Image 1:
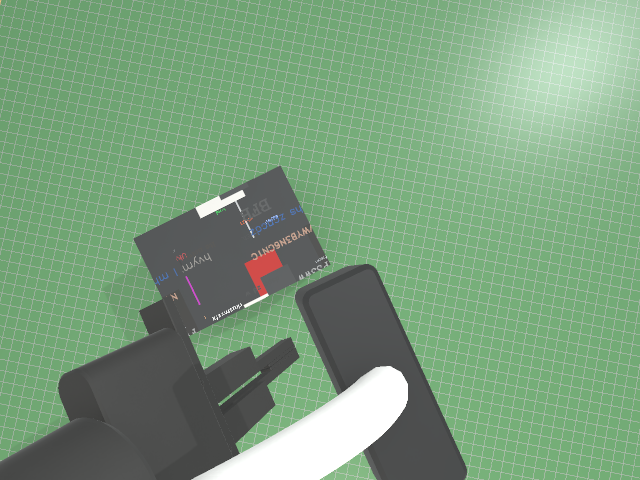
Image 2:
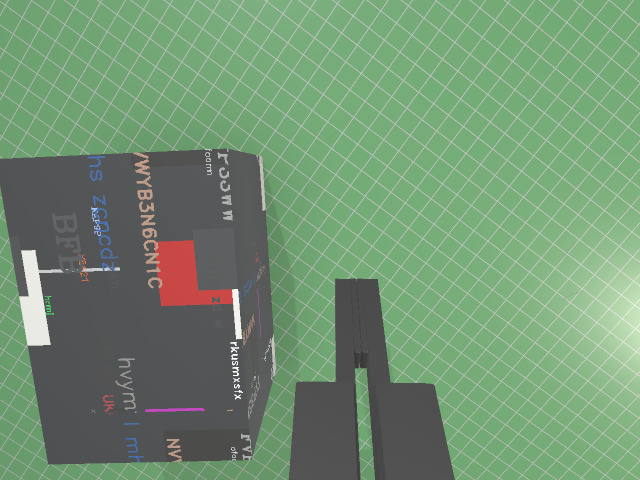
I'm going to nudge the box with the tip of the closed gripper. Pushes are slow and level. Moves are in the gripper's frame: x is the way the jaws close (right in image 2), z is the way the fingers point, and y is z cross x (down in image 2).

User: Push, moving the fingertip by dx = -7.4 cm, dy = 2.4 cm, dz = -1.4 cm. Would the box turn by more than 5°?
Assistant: Yes

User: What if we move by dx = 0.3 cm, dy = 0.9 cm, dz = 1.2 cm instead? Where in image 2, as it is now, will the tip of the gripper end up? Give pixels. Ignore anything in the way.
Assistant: [360, 281]

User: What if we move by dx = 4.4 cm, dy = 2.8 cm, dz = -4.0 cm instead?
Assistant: [490, 433]
